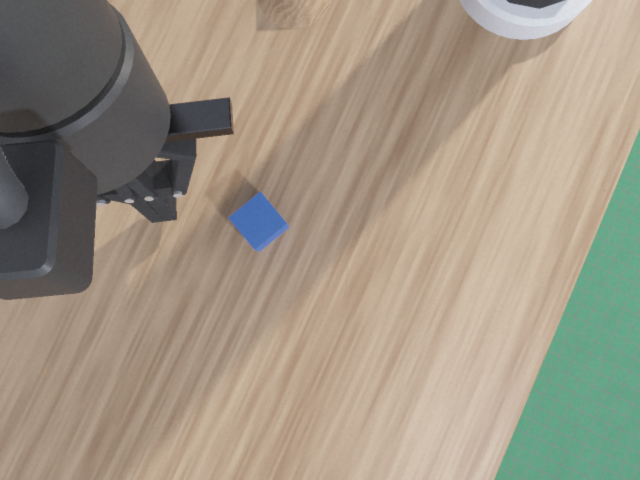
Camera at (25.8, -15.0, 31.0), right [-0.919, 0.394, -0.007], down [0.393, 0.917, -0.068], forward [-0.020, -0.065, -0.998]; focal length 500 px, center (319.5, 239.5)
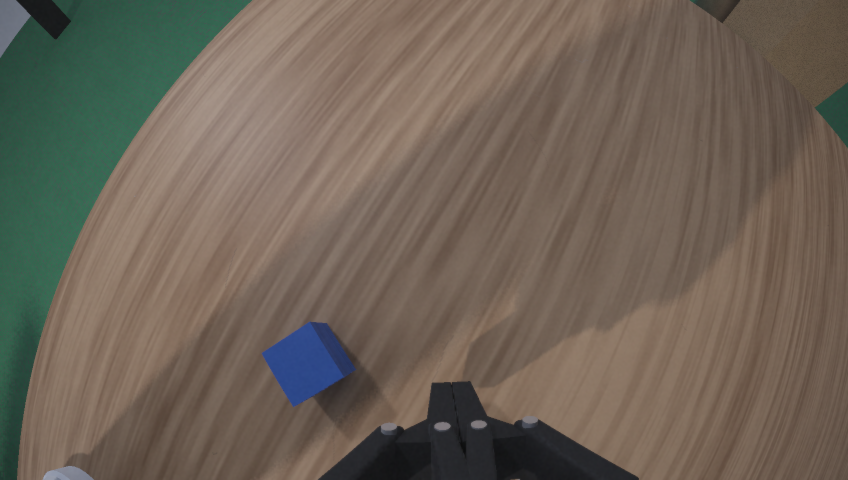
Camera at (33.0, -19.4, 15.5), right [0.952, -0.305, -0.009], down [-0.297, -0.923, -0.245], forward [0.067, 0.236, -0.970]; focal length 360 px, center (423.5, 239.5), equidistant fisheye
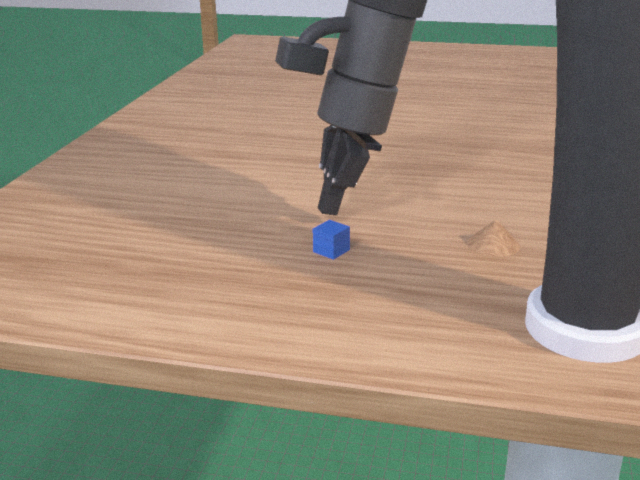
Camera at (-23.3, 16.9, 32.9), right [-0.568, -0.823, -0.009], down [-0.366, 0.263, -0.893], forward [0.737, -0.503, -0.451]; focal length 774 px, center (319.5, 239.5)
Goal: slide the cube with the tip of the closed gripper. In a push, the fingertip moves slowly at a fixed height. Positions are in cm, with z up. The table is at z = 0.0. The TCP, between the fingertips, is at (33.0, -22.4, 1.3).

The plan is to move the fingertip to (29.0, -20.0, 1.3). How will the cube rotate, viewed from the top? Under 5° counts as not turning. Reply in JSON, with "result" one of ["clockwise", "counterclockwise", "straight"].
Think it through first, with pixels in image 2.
The push goes from (451, 400) to (337, 371).
In image 2, it goes mostly left.
The center of mass is at (310, 362).
The push's line passes through the center of mass.
Pushing left, through the center of mass, slides it with almost no turn.
Answer: {"result": "straight"}
